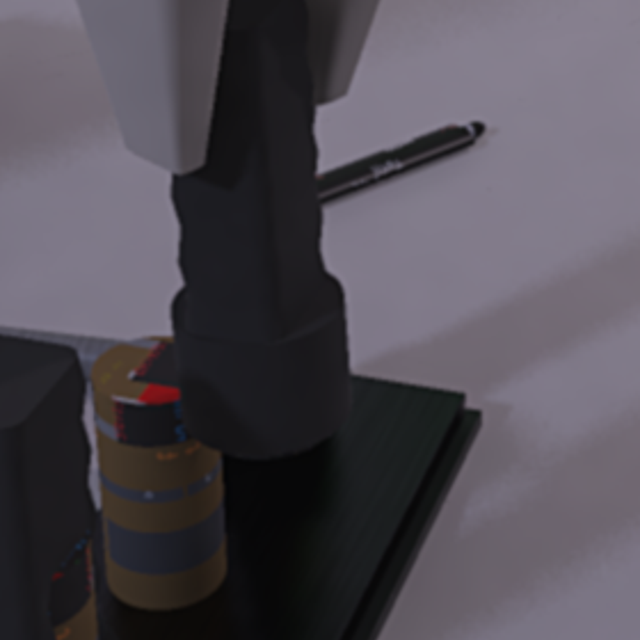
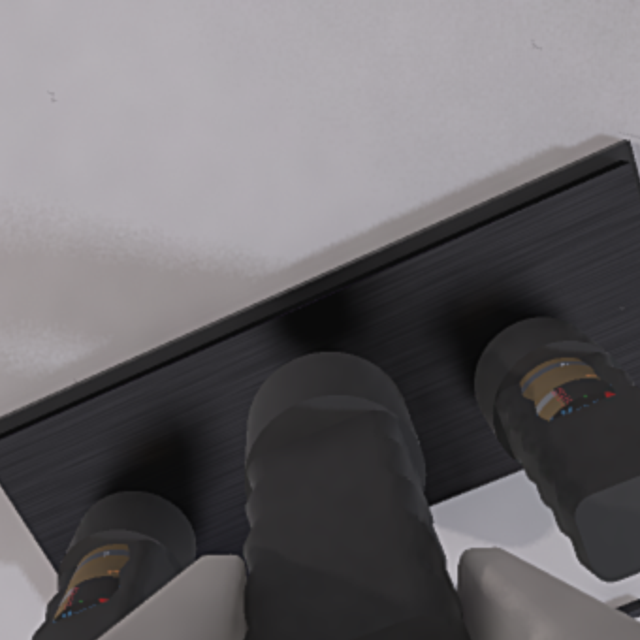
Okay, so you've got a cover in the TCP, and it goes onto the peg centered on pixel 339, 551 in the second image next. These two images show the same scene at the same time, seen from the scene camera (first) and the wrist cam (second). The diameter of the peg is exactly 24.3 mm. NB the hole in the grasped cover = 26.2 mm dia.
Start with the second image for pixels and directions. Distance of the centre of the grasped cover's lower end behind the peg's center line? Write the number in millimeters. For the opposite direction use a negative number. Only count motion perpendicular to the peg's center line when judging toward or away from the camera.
-28

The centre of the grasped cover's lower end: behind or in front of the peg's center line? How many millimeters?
in front, 28 mm

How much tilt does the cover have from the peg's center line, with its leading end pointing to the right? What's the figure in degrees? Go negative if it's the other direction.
-1

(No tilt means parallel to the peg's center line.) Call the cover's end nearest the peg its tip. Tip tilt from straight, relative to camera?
3° toward the camera.

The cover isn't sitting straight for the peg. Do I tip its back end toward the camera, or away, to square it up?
Toward

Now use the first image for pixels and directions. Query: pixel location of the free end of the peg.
(154, 368)

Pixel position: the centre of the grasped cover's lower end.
(267, 409)

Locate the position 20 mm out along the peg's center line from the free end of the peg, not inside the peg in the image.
(148, 280)

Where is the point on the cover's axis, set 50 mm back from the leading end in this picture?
(246, 171)

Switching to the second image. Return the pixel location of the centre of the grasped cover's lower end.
(328, 428)

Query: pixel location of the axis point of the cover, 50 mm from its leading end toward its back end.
(346, 558)

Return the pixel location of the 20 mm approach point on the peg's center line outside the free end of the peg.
(344, 599)

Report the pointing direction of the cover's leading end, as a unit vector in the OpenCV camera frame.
[-0.06, -0.47, 0.88]

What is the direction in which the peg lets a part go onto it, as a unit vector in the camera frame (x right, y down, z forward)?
[-0.04, -0.42, 0.91]

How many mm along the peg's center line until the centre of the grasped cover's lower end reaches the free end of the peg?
2 mm

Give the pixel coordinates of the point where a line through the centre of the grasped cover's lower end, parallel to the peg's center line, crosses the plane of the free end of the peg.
(327, 426)

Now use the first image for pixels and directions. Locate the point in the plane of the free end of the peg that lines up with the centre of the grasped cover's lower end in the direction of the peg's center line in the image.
(268, 416)

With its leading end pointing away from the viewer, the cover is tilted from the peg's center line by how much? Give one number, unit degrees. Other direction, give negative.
-2

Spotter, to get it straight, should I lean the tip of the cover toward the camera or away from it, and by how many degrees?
Away from the camera, 2°
